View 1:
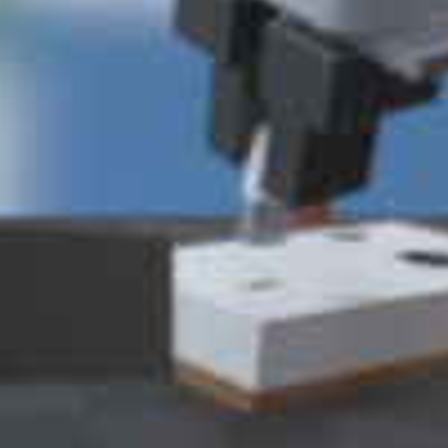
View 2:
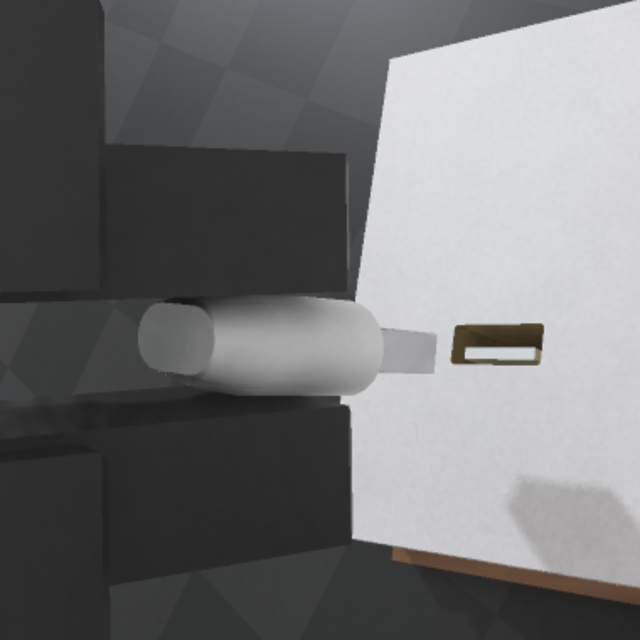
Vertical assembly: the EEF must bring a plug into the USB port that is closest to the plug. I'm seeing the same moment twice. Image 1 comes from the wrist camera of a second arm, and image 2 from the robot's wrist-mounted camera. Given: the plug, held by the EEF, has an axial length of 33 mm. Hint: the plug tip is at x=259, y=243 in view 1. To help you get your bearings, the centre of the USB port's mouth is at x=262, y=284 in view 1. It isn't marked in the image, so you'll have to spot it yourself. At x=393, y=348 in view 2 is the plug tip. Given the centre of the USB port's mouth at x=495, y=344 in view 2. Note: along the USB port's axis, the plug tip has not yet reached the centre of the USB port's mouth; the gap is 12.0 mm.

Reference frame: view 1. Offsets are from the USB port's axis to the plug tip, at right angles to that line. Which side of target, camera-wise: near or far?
Near.

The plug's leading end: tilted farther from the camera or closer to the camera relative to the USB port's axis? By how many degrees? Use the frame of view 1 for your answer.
Farther, 7°

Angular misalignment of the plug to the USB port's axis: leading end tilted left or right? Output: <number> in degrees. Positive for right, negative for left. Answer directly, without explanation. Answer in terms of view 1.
-10

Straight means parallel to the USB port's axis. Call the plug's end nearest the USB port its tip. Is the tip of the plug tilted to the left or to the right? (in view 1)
The tip is tilted to the left.

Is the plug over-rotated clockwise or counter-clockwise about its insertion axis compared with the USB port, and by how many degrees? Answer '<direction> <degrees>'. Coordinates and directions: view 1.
clockwise 5

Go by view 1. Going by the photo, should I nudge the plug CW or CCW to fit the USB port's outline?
Nudge it 5° CCW.
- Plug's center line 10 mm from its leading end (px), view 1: x=270, y=205
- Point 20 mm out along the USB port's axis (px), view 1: x=269, y=207
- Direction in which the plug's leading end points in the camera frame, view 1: [-0.18, 0.89, 0.43]
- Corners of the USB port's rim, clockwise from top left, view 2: x=454, y=324, x=544, y=323, x=540, y=365, x=450, y=364
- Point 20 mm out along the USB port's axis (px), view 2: x=389, y=301
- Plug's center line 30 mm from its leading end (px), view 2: x=201, y=339
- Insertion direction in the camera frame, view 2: [0.72, 0.29, 0.63]
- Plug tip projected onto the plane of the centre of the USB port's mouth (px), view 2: x=455, y=371
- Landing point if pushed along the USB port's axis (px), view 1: x=255, y=290

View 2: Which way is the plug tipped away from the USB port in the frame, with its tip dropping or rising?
rising
